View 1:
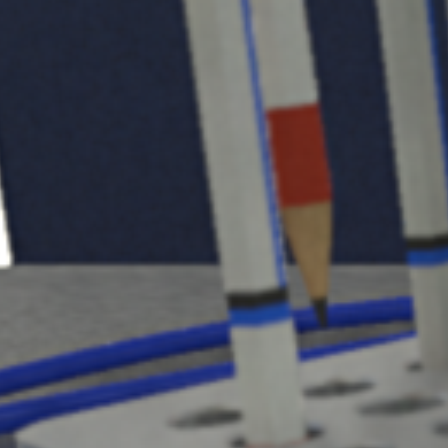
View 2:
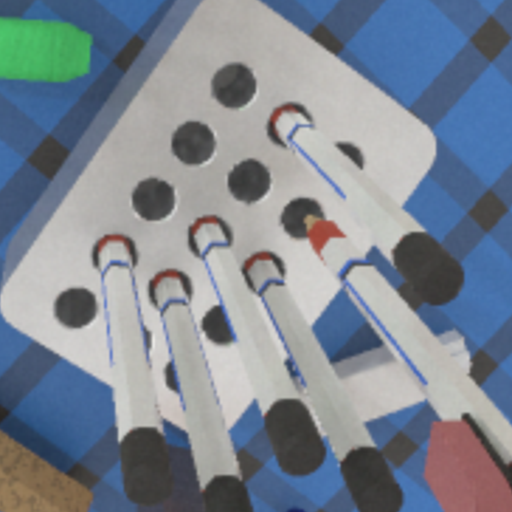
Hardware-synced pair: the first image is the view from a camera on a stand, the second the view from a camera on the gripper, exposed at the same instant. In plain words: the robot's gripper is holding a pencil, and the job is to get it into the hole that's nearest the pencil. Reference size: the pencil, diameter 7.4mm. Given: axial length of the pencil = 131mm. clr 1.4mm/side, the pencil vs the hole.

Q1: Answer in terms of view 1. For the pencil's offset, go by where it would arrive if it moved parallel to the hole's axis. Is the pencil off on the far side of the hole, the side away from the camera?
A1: No
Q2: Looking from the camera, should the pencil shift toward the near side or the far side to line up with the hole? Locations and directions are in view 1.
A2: Far side
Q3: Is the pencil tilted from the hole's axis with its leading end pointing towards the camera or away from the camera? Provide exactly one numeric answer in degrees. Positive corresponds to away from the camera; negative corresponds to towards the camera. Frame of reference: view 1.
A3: -0.7
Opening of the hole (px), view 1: (334, 387)
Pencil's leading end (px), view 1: (323, 327)
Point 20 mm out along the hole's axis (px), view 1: (314, 225)
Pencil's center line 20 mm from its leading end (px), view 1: (298, 161)
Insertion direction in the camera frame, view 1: [0.09, 0.98, 0.18]
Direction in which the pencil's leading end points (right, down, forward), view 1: [0.12, 0.98, 0.17]
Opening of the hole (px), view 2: (303, 219)
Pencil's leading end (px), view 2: (305, 215)
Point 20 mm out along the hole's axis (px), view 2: (322, 246)
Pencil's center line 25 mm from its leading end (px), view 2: (335, 250)
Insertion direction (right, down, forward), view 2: [-0.01, -0.29, 0.96]
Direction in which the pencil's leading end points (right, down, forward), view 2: [-0.03, -0.29, 0.96]
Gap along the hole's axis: 8.2 mm
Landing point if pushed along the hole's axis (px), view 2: (298, 204)
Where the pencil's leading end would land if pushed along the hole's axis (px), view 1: (332, 393)
